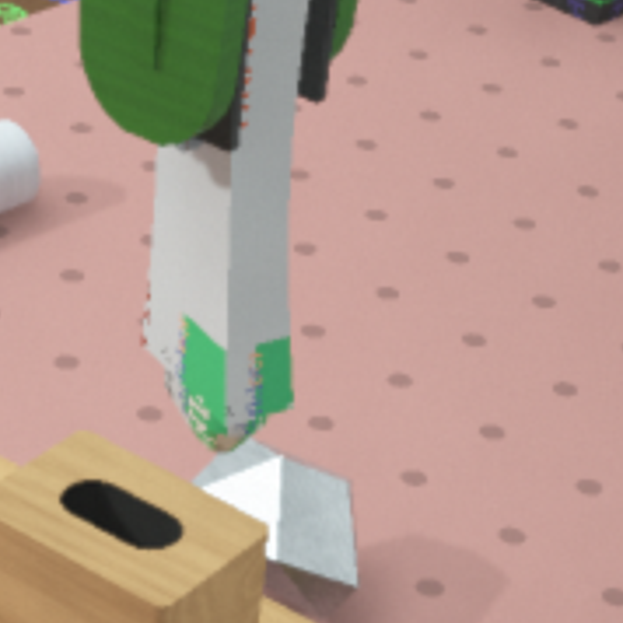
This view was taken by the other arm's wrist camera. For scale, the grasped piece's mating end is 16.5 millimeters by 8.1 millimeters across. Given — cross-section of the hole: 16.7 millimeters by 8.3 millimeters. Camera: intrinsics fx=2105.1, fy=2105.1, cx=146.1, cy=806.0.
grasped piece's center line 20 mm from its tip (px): x=218, y=282
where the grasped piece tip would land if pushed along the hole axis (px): x=209, y=488
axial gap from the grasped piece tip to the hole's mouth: 7.5 mm
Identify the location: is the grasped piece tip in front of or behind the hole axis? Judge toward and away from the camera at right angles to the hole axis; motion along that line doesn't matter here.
behind
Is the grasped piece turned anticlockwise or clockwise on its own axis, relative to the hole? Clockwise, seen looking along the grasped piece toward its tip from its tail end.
clockwise
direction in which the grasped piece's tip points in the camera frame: [0.00, 0.75, 0.66]
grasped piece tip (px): x=214, y=436
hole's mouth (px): x=121, y=514
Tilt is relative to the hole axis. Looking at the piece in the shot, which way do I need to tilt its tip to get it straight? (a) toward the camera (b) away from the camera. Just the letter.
b
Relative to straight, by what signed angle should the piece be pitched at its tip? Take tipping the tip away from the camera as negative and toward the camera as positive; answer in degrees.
-3°
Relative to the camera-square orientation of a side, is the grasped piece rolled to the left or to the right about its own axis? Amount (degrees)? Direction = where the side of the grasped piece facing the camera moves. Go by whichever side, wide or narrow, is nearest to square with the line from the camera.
29° right
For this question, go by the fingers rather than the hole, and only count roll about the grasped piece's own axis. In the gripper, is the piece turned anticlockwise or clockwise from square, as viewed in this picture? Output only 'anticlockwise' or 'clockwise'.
clockwise
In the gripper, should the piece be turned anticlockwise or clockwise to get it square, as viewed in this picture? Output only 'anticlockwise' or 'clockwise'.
anticlockwise
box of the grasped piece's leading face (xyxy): [191, 420, 237, 453]
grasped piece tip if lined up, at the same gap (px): x=124, y=462
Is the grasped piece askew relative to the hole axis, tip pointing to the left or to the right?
right
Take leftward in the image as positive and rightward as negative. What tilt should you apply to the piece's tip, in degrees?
3°
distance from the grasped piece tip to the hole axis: 12.2 mm
